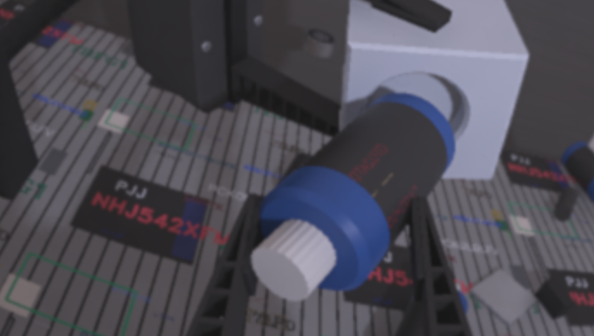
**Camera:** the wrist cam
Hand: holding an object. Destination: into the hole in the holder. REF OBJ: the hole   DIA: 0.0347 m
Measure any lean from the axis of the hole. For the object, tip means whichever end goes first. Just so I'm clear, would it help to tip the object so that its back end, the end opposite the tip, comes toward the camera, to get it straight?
No
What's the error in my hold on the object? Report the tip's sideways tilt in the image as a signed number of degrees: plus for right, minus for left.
27°
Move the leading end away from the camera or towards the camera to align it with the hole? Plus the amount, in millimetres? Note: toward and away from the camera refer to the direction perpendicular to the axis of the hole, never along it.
0.7 mm towards
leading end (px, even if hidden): (410, 135)
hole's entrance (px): (415, 117)
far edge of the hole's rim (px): (418, 154)
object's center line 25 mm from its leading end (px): (375, 173)
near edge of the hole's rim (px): (410, 76)
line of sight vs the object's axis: 38°
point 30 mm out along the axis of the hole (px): (422, 180)
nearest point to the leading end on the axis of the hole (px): (416, 132)
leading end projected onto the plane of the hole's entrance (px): (409, 119)
